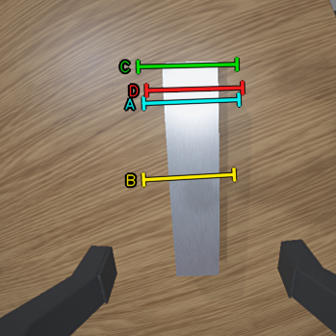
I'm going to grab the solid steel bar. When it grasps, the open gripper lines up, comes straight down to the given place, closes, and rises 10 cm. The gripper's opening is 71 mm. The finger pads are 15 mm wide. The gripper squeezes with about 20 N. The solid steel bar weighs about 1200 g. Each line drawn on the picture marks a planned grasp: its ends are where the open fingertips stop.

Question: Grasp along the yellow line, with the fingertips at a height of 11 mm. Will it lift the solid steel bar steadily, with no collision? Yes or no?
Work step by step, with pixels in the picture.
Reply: Open fingertips: (143, 179) and (234, 174)
Way in: clear.
The fingers overlap it by 13 mm from their tips.
Width at the pads: 36 mm
Once gripped, the pads press on it head-on.
Weight: about 1200 g
Center of mass: (194, 177), 1 mm horizontally from the middle of where it's gripped
The pads can hold that.
Answer: Yes
